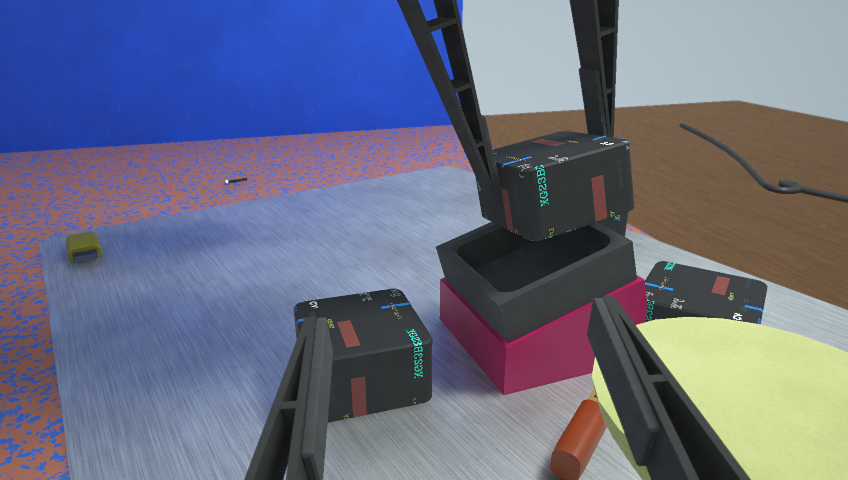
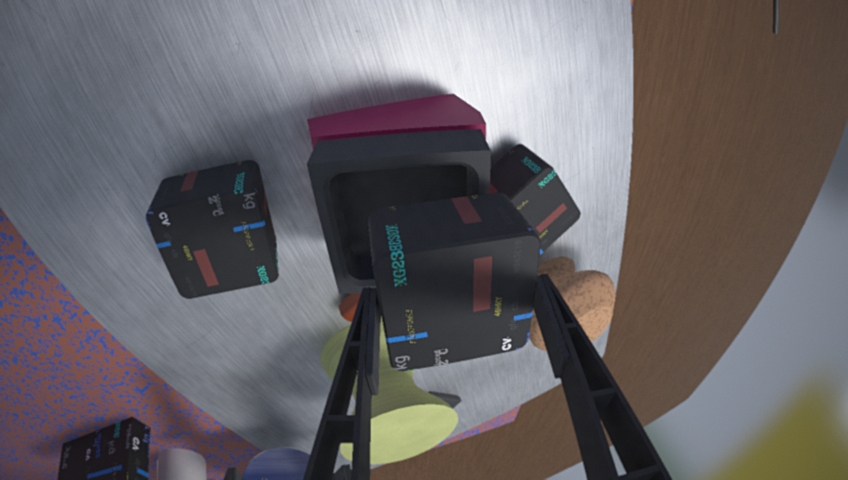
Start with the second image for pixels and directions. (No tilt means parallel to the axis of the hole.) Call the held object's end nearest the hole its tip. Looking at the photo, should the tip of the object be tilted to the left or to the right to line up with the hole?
To the right.

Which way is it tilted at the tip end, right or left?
left

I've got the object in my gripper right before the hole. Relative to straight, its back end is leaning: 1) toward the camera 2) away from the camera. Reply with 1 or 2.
1

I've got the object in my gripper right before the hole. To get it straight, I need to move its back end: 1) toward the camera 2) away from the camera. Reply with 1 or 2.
2

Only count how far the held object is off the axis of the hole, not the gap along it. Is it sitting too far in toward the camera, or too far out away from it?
Too far out away from it

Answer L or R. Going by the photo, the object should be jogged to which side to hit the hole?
L

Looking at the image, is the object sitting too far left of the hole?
No

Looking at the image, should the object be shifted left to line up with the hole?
Yes
